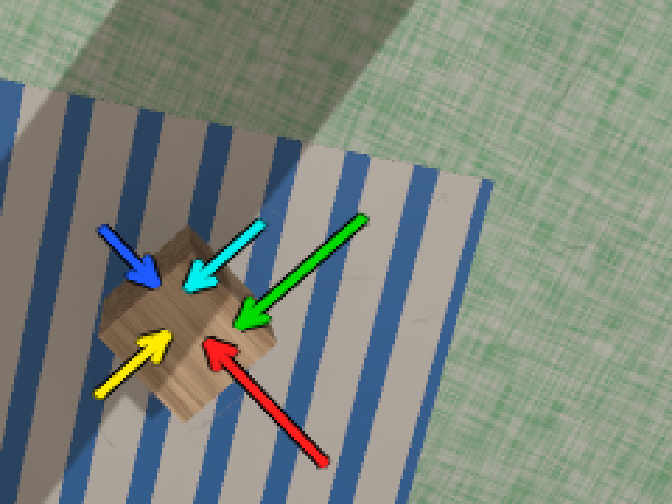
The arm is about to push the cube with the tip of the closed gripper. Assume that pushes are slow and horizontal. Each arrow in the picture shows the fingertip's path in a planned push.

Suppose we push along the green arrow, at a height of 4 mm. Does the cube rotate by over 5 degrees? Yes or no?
Yes
